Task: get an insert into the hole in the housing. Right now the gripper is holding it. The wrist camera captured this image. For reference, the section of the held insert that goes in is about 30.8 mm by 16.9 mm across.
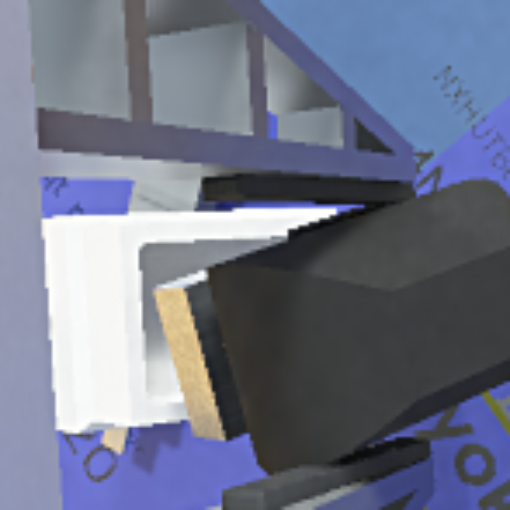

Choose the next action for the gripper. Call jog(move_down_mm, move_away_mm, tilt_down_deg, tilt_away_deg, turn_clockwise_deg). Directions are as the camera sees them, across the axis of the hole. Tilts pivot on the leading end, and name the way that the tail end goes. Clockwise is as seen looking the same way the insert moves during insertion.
jog(-0.8, 4.1, 1, -1, 13)

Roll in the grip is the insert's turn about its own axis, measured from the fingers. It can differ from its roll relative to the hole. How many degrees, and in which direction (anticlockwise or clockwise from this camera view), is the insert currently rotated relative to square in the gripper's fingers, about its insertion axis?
13°, anticlockwise

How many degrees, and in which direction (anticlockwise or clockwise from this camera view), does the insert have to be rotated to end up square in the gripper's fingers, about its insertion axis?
13°, clockwise

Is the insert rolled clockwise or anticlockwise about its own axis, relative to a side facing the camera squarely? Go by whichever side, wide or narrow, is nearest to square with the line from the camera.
Anticlockwise
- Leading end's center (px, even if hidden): [261, 321]
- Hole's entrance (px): [262, 314]
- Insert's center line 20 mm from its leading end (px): [366, 320]
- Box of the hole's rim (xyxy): [138, 232, 374, 405]
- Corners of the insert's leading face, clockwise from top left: [159, 297], [327, 239], [354, 343], [190, 409]
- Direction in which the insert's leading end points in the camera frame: [-0.56, 0.01, 0.83]
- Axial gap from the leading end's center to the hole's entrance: 6.3 mm
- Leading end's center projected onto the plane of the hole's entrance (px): [233, 320]
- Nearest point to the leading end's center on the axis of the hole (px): [291, 315]
